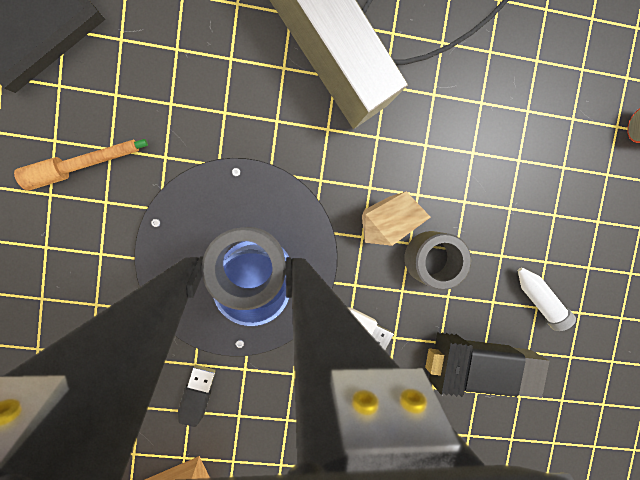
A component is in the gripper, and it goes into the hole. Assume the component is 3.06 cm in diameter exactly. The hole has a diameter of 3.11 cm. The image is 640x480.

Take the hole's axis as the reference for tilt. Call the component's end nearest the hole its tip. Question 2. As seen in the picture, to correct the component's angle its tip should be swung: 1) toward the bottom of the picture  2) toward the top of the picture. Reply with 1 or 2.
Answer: 2

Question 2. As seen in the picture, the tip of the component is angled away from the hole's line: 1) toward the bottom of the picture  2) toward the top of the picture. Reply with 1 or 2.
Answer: 1

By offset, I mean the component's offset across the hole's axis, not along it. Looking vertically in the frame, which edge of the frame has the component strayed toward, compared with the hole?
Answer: The top edge

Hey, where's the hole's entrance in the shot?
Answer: [251, 288]

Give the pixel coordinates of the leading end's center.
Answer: [248, 263]

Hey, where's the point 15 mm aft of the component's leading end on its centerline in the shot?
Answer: [245, 267]

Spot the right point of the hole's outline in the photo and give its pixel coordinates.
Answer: [286, 287]

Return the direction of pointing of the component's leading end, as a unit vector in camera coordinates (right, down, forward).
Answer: [-0.09, -0.05, 0.99]

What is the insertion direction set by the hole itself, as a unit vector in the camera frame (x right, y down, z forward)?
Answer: [-0.08, -0.09, 0.99]

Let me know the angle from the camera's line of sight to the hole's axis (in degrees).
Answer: 13°

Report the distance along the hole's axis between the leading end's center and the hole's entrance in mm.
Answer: Hard to tell from nearly end-on: about 2 to 20 mm. A side view would help.

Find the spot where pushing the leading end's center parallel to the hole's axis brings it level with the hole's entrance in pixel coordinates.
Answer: [250, 261]

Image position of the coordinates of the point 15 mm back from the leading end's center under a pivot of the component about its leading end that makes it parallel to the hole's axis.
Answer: [244, 269]

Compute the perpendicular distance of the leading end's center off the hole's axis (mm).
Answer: 12.1 mm
